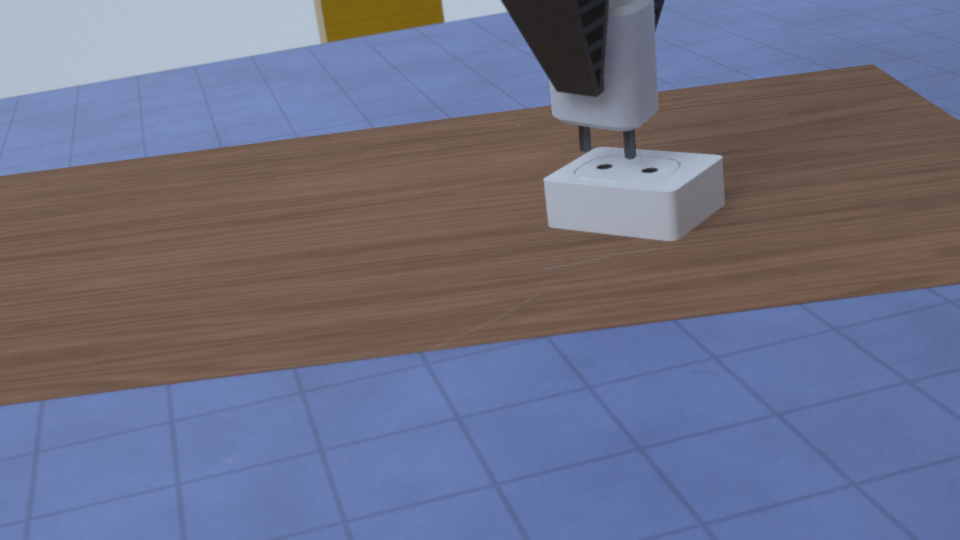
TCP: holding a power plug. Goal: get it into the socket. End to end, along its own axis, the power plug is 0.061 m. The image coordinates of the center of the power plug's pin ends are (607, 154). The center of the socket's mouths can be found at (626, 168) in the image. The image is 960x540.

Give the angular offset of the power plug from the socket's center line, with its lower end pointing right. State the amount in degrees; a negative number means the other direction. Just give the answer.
-1

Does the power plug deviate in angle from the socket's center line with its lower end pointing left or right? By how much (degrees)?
1° left

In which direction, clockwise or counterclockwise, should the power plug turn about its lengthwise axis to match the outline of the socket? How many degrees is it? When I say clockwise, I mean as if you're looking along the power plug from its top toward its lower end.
0°

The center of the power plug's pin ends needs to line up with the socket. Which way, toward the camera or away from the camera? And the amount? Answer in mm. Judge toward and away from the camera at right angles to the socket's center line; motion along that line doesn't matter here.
4.2 mm toward

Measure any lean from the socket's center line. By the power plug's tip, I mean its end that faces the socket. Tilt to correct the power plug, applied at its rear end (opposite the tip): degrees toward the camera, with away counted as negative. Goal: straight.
-7°
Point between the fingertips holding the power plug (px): (602, 76)
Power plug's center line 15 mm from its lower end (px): (605, 116)
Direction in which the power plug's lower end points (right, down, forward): [0.11, 0.87, 0.47]
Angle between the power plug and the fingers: 0°
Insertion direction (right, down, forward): [0.12, 0.92, 0.36]
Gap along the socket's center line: 5.0 mm
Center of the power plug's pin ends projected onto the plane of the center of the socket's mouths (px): (609, 166)
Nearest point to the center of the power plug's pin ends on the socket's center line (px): (625, 155)
